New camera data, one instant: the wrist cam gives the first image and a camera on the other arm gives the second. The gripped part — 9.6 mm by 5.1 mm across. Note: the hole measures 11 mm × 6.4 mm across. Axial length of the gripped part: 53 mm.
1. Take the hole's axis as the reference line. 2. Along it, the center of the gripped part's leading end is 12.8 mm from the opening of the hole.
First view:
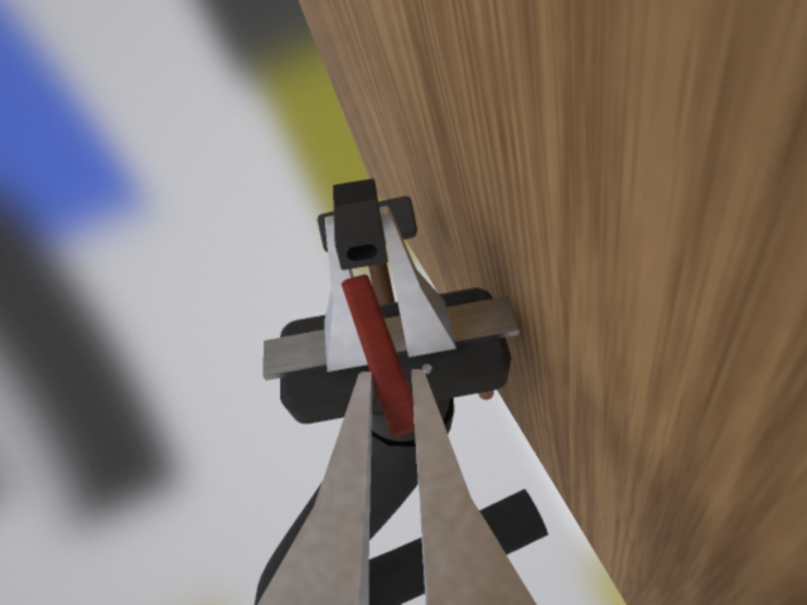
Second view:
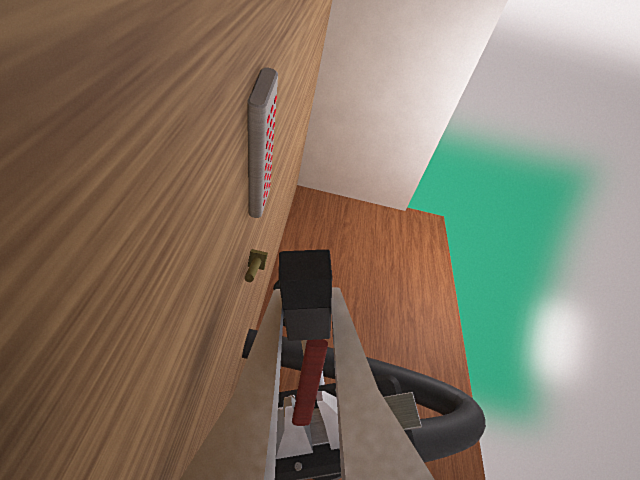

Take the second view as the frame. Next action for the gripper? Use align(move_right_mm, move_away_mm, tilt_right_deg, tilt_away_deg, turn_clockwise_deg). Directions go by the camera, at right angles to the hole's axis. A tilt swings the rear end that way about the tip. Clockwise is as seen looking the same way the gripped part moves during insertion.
align(-3.4, 1.5, 10, 19, -2)
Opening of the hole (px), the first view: [362, 252]
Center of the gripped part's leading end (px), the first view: [355, 280]
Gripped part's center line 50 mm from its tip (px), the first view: [404, 421]
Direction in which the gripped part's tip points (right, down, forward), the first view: [-0.33, -0.83, 0.46]
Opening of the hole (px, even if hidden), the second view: [308, 325]
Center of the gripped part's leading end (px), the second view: [317, 343]
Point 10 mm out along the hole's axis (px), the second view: [309, 337]
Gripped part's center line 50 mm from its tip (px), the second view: [302, 417]
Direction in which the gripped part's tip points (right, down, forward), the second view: [0.16, -0.87, -0.47]
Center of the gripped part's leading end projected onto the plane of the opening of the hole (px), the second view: [317, 328]
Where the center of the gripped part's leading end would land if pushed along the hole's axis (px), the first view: [353, 257]
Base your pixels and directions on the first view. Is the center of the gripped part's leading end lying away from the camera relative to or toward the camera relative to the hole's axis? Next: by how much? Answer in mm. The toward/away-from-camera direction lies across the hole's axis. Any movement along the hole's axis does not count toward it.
Away, 2 mm
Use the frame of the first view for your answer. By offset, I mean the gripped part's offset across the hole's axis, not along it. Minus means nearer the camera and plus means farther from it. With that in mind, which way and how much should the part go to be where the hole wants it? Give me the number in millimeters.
-2 mm
